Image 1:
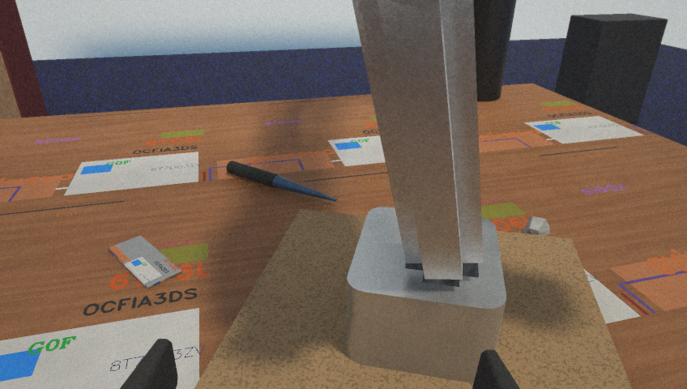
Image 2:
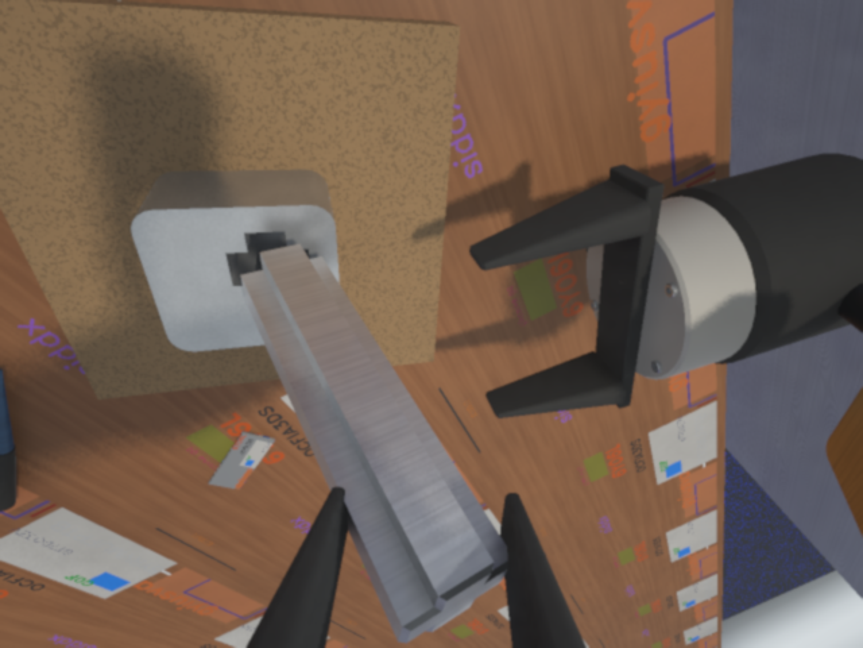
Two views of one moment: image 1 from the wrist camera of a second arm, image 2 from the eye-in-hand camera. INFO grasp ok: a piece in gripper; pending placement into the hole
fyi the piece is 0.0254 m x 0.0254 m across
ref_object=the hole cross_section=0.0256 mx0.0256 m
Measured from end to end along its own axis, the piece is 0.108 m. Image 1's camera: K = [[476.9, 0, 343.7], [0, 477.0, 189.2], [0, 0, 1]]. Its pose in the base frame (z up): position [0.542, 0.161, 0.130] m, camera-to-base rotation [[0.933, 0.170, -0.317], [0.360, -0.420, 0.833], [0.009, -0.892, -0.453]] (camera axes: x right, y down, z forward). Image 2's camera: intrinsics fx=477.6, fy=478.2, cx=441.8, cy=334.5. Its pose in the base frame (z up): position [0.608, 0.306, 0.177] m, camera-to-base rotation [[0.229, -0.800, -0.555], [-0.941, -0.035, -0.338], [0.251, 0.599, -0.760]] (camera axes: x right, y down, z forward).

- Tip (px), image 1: (444, 251)
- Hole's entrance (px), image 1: (441, 262)
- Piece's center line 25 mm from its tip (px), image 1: (438, 200)
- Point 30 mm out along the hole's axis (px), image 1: (450, 188)
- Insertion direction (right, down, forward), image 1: [-0.01, 0.89, 0.45]
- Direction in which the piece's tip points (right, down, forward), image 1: [0.21, 0.73, 0.65]
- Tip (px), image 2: (283, 278)
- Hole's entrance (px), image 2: (270, 267)
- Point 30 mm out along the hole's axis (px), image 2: (268, 319)
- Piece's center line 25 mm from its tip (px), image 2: (311, 329)
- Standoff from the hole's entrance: 8 mm
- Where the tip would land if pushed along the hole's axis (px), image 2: (283, 266)
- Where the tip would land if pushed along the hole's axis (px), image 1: (442, 269)
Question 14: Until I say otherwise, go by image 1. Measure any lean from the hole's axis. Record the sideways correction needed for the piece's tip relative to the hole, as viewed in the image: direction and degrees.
Left, 8.8°
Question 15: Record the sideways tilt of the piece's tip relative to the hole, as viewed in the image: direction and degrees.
Right, 8.8°
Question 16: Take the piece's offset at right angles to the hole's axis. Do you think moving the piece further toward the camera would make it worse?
Yes
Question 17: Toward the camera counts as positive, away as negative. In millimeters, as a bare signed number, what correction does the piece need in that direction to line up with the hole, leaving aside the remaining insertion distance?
-4
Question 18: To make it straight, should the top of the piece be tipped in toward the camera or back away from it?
It should be tipped 17.7 degrees back away from the camera.
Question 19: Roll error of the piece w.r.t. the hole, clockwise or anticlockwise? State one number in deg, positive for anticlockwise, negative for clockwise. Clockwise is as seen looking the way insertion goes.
0.4
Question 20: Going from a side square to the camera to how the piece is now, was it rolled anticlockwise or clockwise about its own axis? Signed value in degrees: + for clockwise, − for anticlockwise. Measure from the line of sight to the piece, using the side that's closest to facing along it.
6.0
